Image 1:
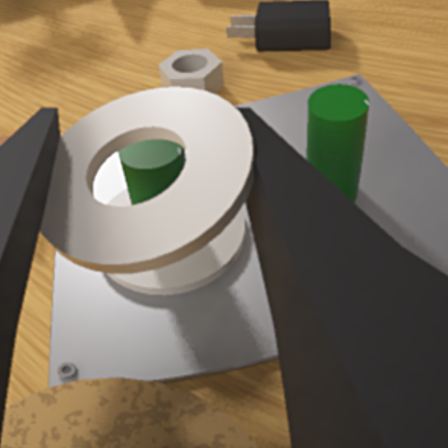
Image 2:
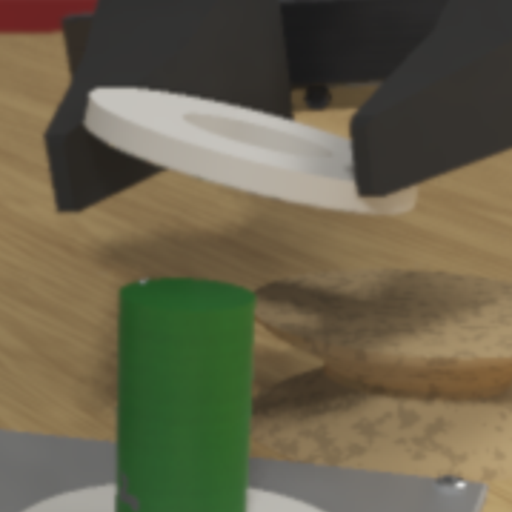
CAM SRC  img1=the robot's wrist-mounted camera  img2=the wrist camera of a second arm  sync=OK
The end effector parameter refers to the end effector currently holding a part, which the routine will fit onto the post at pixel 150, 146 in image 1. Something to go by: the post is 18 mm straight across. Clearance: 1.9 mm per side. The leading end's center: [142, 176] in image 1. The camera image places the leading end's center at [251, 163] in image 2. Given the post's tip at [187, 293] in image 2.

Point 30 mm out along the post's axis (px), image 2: [193, 62]
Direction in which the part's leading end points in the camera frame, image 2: [-0.26, 0.92, 0.30]
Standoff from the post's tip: 13.2 mm
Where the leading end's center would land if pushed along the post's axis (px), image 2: [247, 255]
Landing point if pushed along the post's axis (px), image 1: [151, 216]
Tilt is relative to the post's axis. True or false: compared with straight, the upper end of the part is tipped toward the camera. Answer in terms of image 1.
True
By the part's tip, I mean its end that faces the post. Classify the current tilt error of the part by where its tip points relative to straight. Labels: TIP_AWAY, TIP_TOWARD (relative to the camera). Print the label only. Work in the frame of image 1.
TIP_AWAY
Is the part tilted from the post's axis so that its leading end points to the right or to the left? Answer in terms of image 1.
Right
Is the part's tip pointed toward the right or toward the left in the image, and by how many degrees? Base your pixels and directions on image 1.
Toward the right, 11°
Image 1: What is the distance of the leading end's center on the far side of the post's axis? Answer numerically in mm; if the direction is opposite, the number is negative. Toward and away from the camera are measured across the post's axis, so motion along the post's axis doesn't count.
-25.3
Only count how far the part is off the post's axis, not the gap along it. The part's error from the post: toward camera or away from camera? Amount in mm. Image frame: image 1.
Toward camera, 25.3 mm.
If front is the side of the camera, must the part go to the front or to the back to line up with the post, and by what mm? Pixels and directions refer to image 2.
To the front, 24.2 mm.
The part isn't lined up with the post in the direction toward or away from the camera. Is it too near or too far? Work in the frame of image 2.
Too far
